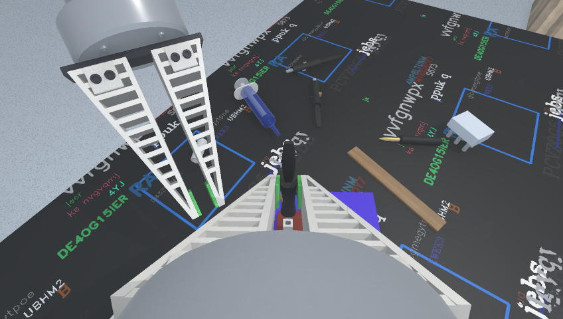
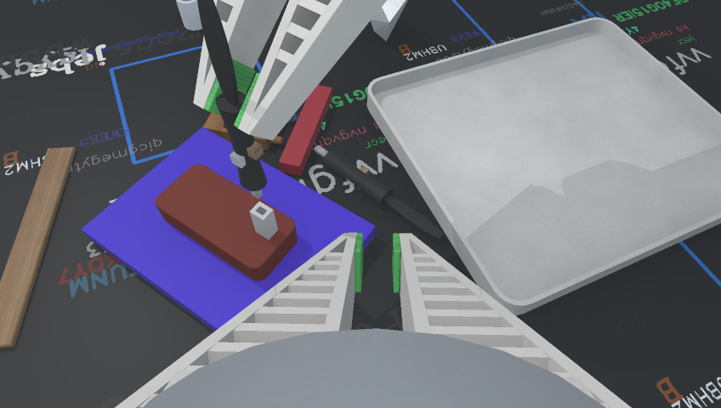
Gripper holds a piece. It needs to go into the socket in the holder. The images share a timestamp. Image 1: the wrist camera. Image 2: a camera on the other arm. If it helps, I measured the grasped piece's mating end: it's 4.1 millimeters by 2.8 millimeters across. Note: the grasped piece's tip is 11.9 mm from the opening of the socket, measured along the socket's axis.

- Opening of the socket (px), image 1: (287, 222)
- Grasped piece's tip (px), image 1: (288, 216)
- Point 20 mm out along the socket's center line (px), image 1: (288, 212)
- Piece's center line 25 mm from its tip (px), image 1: (288, 202)
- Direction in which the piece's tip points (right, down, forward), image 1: [0.02, 0.58, 0.82]
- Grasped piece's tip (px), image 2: (257, 194)
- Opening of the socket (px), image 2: (261, 210)
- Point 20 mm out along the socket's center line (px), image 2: (254, 183)
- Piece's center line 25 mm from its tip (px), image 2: (247, 157)
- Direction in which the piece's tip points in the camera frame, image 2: [-0.04, 0.55, 0.83]
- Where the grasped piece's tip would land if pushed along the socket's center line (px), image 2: (261, 210)
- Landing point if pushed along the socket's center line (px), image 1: (288, 222)
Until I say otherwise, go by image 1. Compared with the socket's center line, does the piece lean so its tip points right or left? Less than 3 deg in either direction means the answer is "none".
none
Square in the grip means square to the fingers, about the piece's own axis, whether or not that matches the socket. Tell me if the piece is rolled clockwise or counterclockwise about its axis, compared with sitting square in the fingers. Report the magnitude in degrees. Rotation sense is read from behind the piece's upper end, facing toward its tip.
Hard to tell from this view: probably between 4 deg clockwise and 25 deg counterclockwise. I'd look again from closer, or from another side.
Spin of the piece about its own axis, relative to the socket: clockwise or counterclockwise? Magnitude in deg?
Hard to tell from this view: probably between 20 deg clockwise and 9 deg counterclockwise. A closer look or another angle would help.
